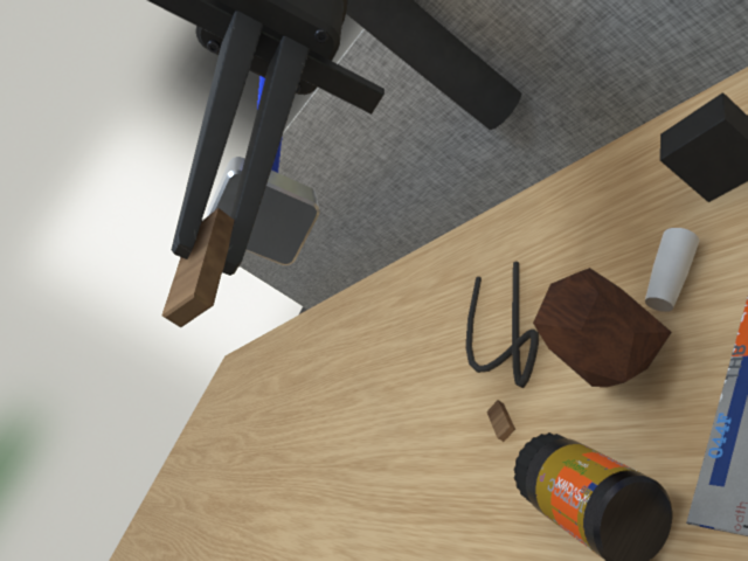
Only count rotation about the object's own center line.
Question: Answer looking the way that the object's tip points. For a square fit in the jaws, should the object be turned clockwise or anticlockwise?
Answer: clockwise
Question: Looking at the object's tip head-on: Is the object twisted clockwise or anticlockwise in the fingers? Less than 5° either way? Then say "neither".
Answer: clockwise
